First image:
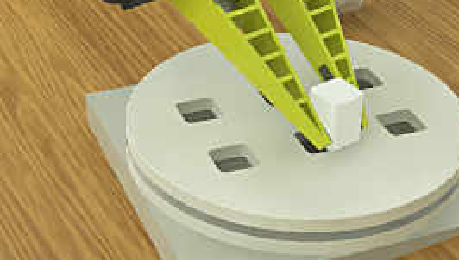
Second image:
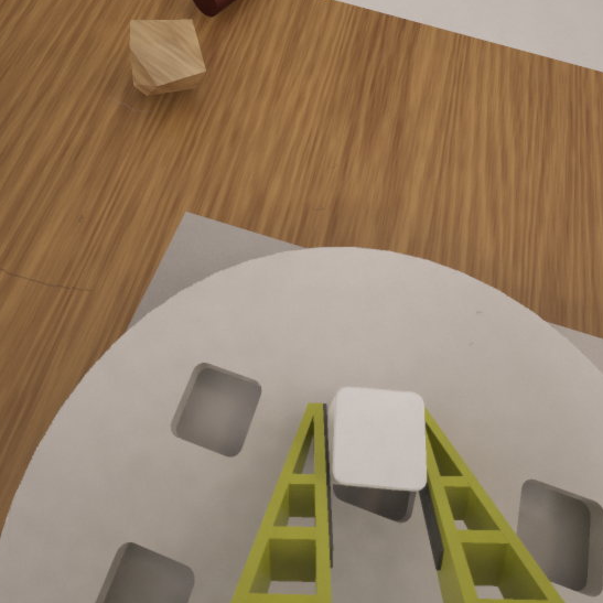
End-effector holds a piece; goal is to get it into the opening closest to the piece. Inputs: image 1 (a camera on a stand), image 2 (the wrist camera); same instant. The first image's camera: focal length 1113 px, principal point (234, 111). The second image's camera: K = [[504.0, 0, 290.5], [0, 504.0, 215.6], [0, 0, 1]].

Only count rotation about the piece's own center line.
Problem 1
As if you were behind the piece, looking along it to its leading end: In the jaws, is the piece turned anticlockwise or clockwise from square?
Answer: Clockwise

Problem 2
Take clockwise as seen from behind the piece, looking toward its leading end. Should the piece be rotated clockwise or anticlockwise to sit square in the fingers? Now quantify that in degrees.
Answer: 4° anticlockwise

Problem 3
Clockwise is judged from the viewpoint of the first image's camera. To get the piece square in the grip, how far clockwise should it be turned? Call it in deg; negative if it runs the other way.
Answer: -4
